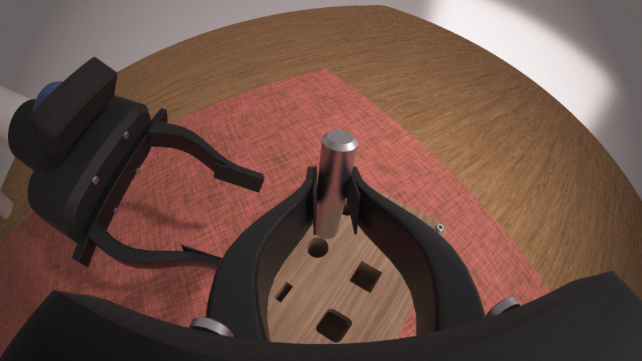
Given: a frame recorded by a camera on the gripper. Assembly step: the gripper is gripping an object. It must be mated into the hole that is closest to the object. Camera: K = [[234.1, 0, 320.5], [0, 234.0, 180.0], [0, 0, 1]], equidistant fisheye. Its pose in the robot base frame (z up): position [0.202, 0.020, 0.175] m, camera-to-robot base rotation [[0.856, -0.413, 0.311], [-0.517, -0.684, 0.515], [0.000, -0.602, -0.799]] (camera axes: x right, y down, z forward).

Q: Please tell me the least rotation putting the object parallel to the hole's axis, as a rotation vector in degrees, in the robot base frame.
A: [6, -9, 0]
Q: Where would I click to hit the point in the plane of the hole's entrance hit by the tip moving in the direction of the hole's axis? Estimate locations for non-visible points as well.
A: (325, 245)
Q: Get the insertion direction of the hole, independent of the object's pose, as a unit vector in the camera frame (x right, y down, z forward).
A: [0.00, 0.60, 0.80]
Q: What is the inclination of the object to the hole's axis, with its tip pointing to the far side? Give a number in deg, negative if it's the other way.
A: -9
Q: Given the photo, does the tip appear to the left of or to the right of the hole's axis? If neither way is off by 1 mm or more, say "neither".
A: right
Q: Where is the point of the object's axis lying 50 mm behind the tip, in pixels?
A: (336, 160)
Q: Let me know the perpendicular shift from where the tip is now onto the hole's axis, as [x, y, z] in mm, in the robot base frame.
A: [-4.7, 1.5, 0.0]
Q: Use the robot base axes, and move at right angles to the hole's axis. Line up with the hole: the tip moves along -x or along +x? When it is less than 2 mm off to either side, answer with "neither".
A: -x
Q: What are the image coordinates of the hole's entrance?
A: (317, 247)
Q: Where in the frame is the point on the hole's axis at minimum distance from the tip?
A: (317, 232)
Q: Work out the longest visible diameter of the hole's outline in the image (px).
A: 22 px
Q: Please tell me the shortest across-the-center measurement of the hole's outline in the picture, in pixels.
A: 20 px
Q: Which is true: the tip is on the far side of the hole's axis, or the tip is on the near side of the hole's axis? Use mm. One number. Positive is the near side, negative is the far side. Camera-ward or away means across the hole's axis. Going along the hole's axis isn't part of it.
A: -1.1
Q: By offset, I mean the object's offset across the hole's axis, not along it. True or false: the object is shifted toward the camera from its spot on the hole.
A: False
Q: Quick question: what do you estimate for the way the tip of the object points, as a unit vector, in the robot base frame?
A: [-0.15, -0.10, -0.98]
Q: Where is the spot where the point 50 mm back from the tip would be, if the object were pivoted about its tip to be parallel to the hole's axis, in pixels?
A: (327, 174)
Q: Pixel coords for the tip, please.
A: (325, 230)
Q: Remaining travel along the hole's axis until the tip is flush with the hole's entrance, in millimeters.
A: 24.3 mm
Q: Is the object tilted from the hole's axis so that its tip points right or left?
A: left
